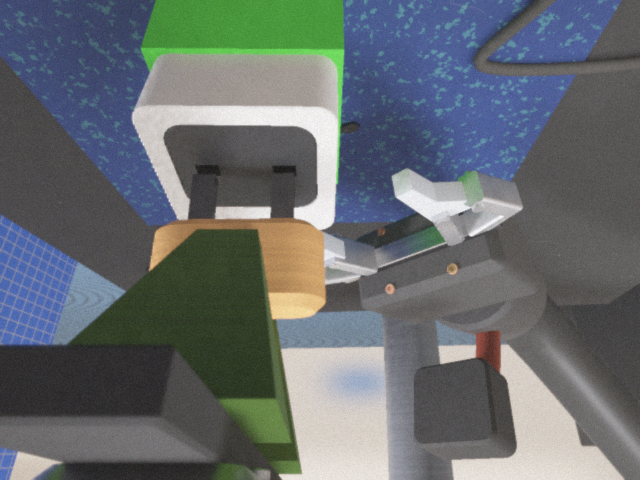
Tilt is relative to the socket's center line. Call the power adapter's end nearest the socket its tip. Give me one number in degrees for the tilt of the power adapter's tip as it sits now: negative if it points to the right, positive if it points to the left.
+4.8°

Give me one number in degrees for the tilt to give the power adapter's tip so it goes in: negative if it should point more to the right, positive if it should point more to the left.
-4.8°

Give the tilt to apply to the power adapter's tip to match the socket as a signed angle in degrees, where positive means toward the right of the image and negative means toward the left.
+4.8°

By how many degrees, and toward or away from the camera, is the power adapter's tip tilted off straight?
11.2 degrees, toward the camera.

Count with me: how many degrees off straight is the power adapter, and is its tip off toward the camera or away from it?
11.2 degrees, toward the camera.

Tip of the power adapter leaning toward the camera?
Yes
